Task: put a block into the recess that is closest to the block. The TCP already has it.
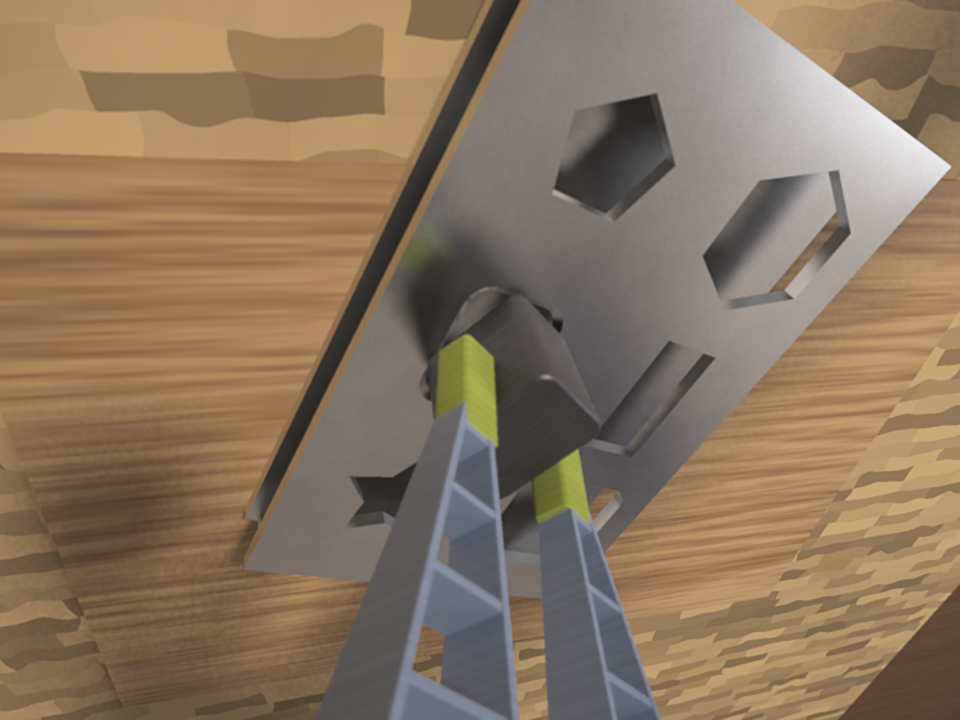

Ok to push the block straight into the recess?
Not yet. Tilt the block's tail end 5 deg to the right and 6 deg further from the camera, pivoting on its leading end. Turn it 22 deg anticlockwise, as seen from its tail end. Move the block 1.3 mm to the left and 1.4 mm further from the camera. Then guide it straight in.

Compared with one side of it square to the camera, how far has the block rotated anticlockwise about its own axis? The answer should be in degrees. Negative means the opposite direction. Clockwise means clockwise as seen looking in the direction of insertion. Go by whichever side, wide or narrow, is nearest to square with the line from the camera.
26

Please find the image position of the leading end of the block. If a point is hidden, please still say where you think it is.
(496, 354)

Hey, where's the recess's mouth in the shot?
(490, 355)

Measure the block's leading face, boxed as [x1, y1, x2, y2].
[423, 291, 567, 411]

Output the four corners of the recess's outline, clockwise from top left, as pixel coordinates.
(481, 288), (563, 317), (499, 412), (420, 392)

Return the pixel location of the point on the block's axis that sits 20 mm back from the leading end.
(509, 403)

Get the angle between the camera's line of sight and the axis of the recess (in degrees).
41

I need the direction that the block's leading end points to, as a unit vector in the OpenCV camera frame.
[-0.12, -0.57, 0.82]

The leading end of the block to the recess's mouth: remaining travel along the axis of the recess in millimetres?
2.1 mm

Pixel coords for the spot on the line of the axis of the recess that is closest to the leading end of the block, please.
(493, 360)

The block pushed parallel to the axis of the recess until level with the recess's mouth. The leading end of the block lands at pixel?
(493, 349)
